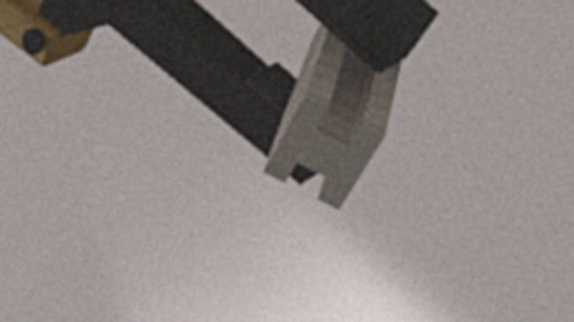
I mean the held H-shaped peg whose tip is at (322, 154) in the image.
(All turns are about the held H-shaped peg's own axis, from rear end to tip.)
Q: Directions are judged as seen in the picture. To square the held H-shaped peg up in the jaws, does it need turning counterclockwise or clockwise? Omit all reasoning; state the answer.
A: Clockwise
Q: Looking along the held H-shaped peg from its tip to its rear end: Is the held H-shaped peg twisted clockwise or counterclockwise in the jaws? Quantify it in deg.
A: Counterclockwise, 5°
